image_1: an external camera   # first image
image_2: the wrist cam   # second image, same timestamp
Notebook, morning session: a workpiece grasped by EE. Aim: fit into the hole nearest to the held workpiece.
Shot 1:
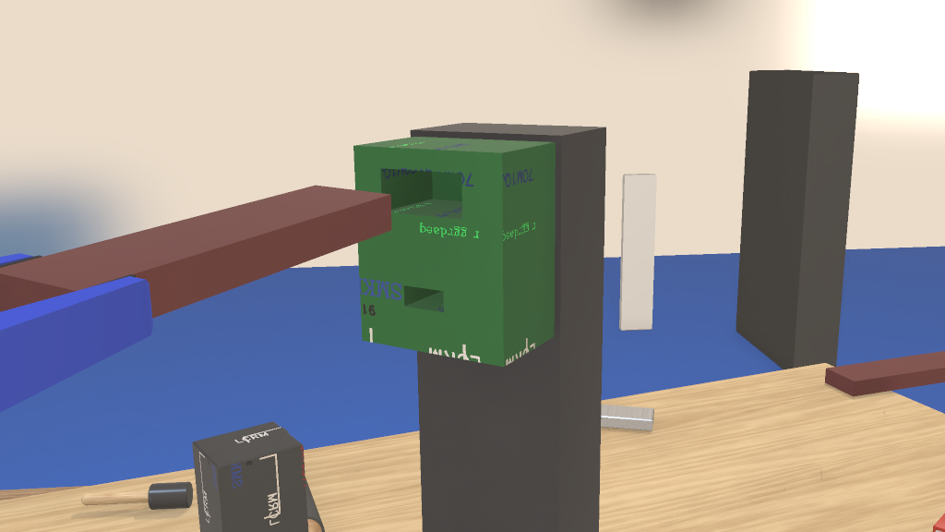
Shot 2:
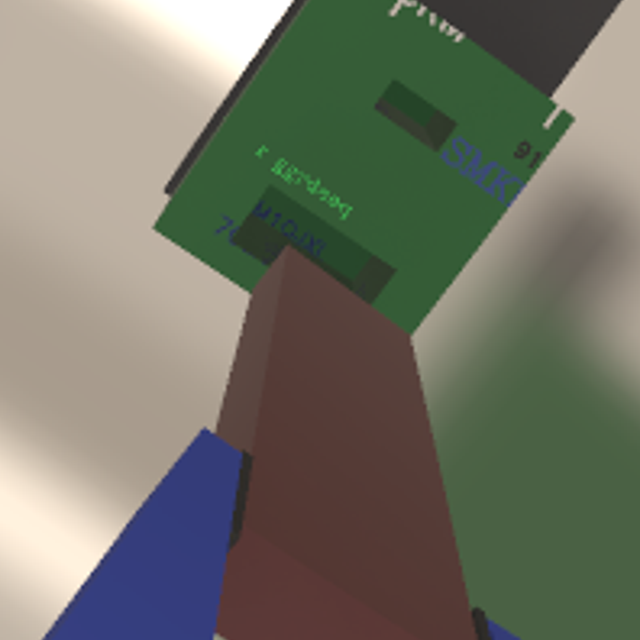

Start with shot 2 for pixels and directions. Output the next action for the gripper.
Swing the workpiece's tail end 3° away from the camera, pivoting on its tip. Turn it 2° counterclockwise, as seen from its tail end. Move the workpiece 3.5 mm left and 1.9 mm towards the camera. Then push it straight in.
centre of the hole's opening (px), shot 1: [420, 193]
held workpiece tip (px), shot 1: [352, 207]
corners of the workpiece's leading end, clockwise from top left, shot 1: [315, 185], [390, 194], [391, 230], [317, 219]
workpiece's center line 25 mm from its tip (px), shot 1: [296, 224]
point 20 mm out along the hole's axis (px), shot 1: [382, 202]
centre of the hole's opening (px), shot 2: [313, 255]
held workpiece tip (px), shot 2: [331, 313]
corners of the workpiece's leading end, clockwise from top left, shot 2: [287, 244], [410, 335], [374, 379], [251, 290]
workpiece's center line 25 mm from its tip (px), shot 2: [331, 359]
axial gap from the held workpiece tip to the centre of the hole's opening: 28.8 mm
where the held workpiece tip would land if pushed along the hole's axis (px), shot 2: [331, 265]
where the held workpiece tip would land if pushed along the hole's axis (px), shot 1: [410, 193]
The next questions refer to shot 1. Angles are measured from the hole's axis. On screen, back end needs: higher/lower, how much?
Higher, 2°
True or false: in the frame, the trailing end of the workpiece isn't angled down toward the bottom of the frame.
False
